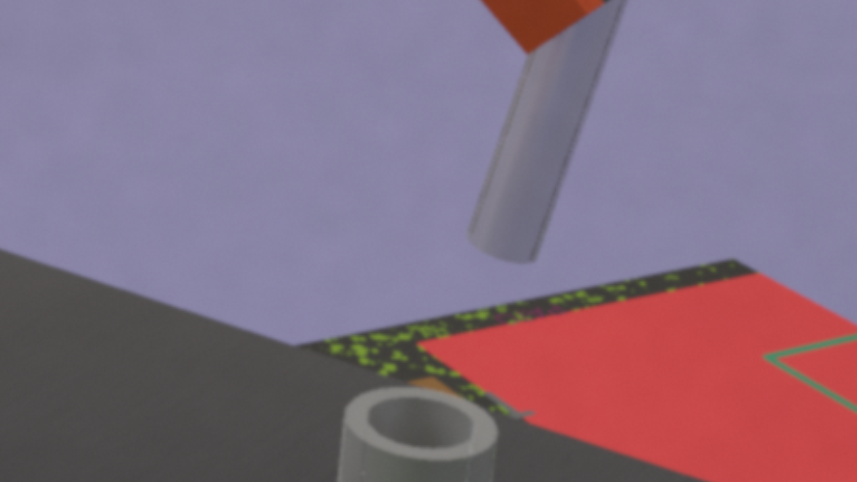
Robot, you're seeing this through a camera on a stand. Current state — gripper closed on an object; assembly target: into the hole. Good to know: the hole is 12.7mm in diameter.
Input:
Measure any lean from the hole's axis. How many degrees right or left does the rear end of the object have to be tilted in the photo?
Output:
11° left.

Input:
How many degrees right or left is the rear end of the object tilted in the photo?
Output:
11° right.

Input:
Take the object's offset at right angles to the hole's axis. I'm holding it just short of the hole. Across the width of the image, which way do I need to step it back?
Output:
To the left.

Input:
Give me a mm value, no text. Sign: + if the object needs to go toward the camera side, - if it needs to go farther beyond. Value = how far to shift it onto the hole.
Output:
11

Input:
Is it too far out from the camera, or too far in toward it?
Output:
Too far out from the camera, 11 mm.

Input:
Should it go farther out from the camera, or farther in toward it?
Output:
Farther in toward the camera, 11 mm.
